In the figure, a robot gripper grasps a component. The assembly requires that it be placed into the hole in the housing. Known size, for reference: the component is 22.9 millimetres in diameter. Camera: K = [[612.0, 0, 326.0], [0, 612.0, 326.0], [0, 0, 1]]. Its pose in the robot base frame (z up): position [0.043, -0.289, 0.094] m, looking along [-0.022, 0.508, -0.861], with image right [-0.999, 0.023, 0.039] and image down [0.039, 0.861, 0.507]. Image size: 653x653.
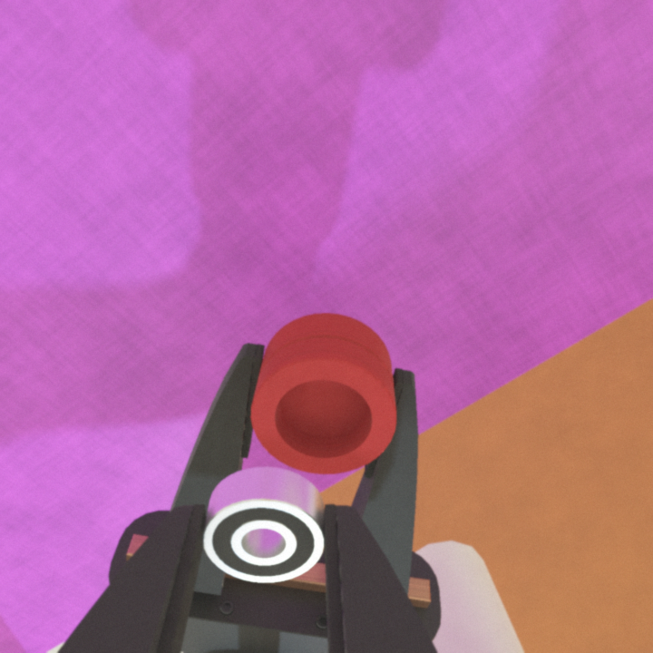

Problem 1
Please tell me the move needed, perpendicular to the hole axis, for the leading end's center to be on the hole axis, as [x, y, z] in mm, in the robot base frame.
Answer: [-9.9, 0.9, 0.8]
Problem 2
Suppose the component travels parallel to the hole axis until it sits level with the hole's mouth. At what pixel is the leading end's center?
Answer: [282, 417]
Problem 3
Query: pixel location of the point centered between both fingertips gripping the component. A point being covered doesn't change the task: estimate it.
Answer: [265, 515]
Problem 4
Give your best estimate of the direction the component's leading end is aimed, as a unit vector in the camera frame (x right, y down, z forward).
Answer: [-0.01, -0.51, 0.86]
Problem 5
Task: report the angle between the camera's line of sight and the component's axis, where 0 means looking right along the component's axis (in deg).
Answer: 47°
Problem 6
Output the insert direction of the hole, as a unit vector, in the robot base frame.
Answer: [-0.08, 0.03, -1.00]
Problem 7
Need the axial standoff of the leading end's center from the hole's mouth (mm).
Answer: 29.9 mm
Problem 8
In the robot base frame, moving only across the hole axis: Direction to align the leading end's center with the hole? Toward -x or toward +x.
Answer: -x
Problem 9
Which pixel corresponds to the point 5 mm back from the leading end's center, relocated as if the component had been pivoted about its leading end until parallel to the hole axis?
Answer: [263, 528]
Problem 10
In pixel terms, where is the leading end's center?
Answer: [266, 509]
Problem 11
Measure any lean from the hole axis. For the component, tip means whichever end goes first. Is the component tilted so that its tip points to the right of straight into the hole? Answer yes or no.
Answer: no
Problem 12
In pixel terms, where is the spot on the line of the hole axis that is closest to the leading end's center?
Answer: [316, 513]
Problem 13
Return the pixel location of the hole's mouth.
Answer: [323, 420]
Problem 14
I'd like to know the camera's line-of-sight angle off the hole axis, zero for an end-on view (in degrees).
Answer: 38°
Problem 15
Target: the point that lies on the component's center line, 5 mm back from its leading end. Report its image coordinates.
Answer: [265, 529]
